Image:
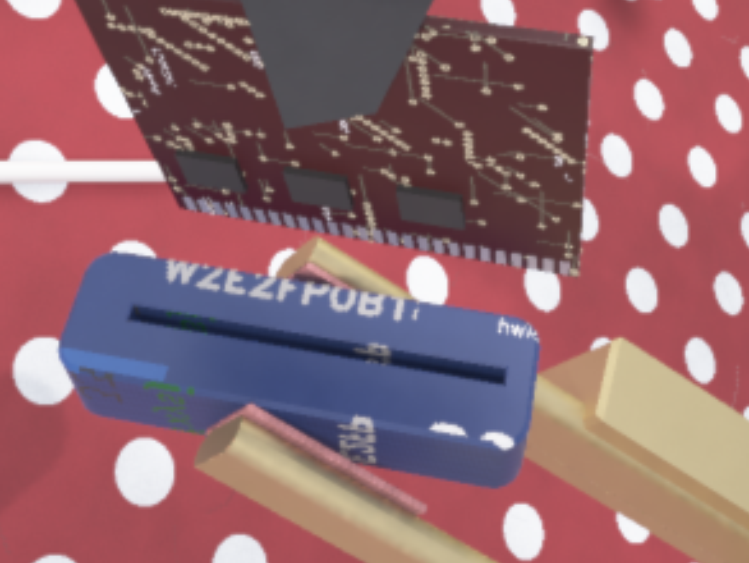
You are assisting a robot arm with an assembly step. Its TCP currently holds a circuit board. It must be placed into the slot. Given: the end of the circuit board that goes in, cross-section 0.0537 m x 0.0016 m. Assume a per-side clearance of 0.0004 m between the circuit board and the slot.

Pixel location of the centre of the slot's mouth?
[313, 342]

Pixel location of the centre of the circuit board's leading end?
[372, 237]

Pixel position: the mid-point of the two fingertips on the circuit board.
[315, 59]

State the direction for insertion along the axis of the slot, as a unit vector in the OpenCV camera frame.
[0.03, 0.58, 0.81]

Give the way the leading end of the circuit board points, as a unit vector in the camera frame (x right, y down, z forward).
[0.12, 0.53, 0.84]

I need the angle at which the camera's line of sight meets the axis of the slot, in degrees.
26°

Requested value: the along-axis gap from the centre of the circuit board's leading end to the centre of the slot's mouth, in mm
20.9 mm

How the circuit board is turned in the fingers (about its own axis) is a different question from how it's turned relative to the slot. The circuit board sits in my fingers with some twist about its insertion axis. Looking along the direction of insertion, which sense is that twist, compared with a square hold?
Clockwise

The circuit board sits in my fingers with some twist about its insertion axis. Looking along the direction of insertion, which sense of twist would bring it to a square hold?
Counterclockwise

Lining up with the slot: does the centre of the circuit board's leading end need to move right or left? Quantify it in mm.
left, 9.3 mm

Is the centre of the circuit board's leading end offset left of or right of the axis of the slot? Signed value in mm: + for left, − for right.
-9.3

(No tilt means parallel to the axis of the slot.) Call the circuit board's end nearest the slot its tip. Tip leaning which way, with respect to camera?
Away from the camera.

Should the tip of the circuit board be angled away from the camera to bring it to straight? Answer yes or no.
no

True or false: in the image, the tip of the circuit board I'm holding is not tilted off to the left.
True

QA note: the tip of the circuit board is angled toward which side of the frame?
Right

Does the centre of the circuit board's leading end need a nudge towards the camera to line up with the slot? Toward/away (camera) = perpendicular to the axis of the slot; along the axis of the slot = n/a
yes

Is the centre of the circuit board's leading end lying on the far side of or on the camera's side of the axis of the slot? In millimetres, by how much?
far side, 4.2 mm

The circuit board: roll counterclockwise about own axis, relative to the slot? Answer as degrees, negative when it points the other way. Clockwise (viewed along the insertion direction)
-3

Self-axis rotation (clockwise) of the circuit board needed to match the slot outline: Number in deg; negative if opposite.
-3
